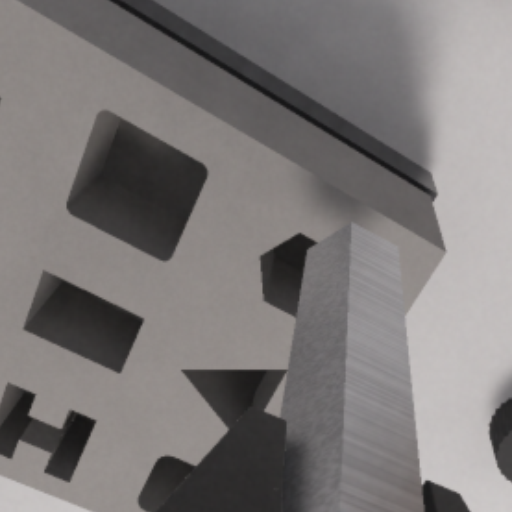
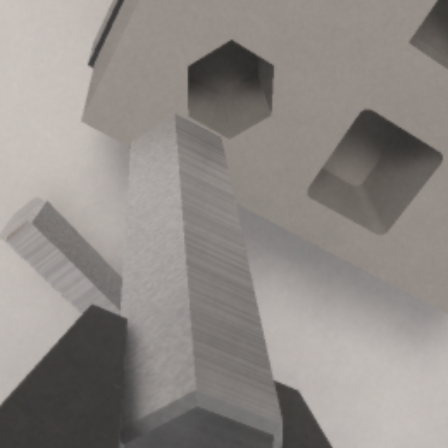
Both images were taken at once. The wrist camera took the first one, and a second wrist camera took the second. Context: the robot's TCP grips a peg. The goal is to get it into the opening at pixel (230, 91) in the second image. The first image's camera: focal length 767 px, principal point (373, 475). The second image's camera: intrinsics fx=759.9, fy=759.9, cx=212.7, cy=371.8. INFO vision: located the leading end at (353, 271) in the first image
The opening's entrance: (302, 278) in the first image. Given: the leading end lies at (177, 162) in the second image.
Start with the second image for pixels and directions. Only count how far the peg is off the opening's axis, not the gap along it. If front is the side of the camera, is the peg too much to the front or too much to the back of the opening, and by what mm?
Too much to the back, 7 mm.
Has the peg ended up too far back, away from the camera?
Yes
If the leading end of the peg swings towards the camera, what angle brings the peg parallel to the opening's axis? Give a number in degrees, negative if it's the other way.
+1
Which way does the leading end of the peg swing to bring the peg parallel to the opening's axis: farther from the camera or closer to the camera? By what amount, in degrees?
1° closer
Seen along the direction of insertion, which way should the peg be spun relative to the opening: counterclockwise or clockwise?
It should be spun clockwise.
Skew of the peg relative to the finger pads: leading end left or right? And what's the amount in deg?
1° left
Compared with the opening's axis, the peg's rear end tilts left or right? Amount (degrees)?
1° right
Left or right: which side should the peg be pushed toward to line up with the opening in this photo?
right
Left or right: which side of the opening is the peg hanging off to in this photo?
left
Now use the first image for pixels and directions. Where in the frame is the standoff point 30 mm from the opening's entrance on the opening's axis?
(294, 331)
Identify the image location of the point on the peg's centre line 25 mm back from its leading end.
(352, 321)
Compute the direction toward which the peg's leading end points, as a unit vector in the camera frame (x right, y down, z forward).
[-0.01, -0.60, 0.80]
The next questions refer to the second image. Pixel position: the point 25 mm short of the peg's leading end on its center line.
(181, 211)
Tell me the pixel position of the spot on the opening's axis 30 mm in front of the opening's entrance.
(241, 138)
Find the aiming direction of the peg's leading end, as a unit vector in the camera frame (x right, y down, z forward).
[-0.07, -0.59, 0.80]
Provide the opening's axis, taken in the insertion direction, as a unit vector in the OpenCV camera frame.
[-0.06, -0.61, 0.79]
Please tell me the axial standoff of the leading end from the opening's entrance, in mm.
19
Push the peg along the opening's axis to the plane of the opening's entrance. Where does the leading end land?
(176, 131)
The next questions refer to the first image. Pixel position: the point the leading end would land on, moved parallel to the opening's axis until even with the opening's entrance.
(354, 241)
